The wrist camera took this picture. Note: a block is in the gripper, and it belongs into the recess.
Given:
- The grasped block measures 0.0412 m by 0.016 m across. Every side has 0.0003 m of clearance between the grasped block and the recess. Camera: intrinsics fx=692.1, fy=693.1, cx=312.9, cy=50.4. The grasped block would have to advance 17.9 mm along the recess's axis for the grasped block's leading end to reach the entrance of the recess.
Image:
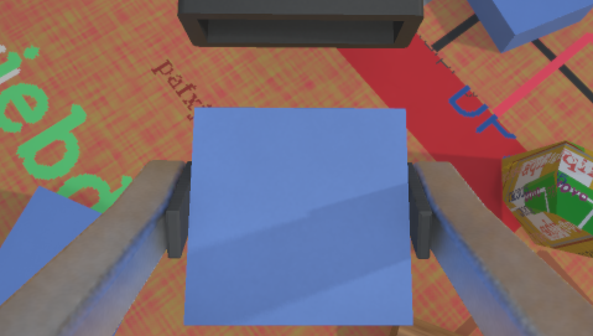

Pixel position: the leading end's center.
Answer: (300, 115)
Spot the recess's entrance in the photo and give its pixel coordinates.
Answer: (300, 32)
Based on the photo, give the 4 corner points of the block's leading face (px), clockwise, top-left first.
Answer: (194, 107), (405, 108), (394, 122), (205, 121)
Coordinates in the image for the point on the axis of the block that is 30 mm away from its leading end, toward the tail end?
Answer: (299, 267)
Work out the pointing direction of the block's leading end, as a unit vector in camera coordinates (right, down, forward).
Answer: [0.00, -0.96, 0.27]
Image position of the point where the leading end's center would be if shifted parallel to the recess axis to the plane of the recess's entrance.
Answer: (300, 32)
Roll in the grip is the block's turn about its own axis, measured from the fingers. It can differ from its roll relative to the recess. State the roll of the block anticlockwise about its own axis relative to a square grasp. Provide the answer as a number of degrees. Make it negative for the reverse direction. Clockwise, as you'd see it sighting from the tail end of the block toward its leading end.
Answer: 0.0
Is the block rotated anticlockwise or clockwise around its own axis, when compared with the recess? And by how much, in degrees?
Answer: 0.0 degrees
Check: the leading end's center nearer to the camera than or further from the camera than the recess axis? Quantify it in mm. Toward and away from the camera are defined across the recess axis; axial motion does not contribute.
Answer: 0.0 mm
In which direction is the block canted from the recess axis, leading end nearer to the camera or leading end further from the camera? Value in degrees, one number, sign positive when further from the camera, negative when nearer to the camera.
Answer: 0.0
